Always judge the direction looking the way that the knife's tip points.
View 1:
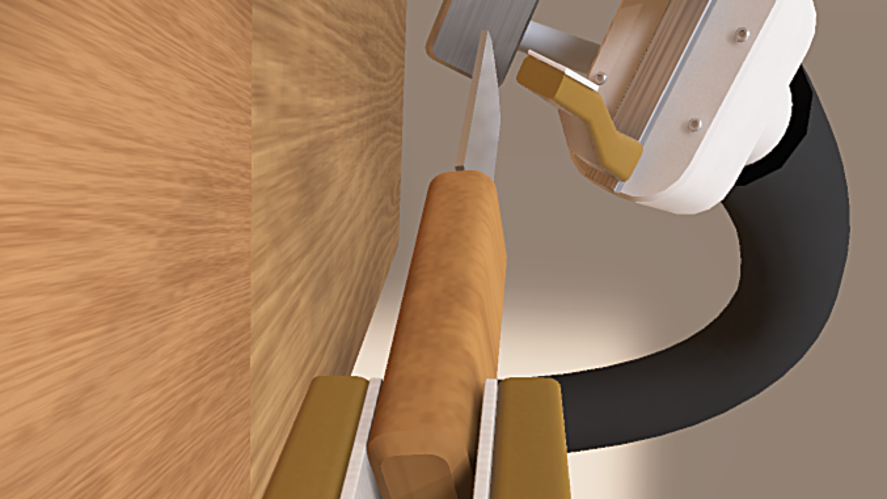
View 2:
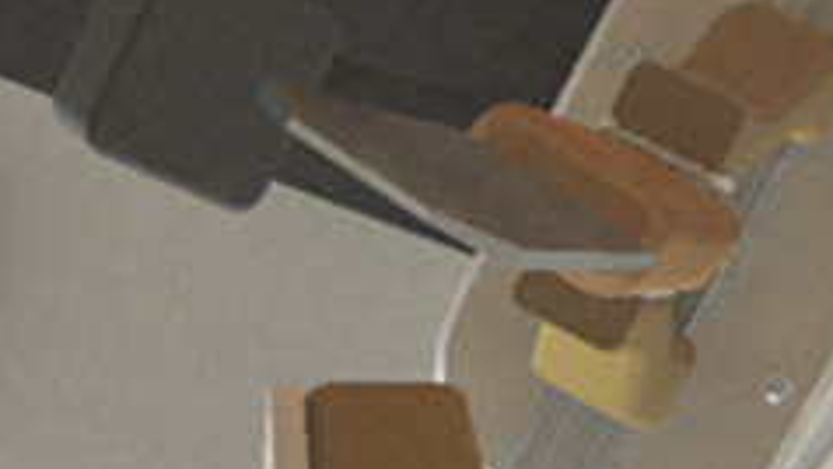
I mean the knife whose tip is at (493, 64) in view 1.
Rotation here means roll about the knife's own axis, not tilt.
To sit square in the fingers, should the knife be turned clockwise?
yes
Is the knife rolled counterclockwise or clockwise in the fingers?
counterclockwise
